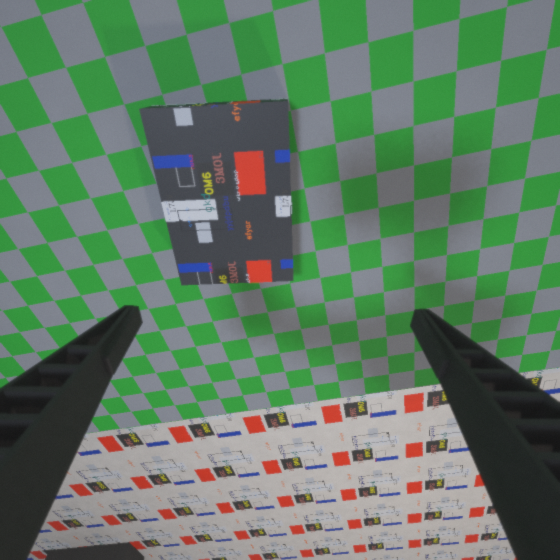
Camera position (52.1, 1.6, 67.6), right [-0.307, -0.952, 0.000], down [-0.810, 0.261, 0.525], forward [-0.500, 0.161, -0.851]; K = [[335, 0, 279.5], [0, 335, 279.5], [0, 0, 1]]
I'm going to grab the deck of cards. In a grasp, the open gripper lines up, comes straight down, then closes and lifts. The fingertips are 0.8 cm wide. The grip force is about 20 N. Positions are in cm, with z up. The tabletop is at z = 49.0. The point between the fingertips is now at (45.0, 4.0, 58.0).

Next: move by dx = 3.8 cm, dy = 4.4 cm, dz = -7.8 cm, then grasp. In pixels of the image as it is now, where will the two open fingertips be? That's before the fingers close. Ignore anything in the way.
(81, 188) and (268, 190)

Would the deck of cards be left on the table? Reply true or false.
true

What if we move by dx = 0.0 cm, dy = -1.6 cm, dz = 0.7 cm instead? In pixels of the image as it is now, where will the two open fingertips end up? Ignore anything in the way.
(175, 315) and (466, 319)

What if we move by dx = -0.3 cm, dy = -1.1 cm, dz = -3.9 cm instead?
(196, 261) and (408, 263)

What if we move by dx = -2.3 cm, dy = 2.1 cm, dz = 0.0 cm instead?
(124, 368) and (365, 371)

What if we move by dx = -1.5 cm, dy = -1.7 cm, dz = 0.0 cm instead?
(201, 332) and (461, 335)

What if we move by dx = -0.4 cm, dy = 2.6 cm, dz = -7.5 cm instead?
(150, 249) and (322, 252)

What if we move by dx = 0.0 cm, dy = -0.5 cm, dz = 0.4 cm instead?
(149, 317) and (429, 320)

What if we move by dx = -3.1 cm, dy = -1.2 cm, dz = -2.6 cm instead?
(217, 323) and (425, 326)
